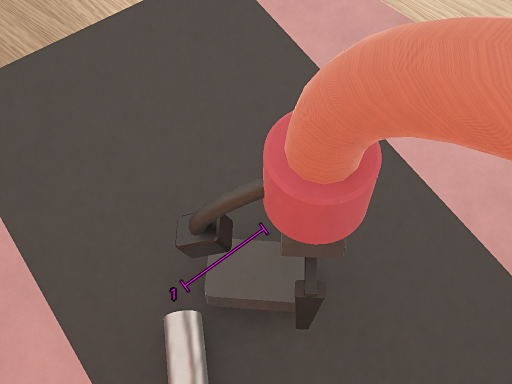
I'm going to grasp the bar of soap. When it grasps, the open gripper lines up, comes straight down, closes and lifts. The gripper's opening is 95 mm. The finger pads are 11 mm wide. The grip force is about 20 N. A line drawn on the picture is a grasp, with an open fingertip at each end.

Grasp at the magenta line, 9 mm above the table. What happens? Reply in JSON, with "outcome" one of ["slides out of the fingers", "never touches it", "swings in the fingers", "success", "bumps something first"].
{"outcome": "slides out of the fingers"}
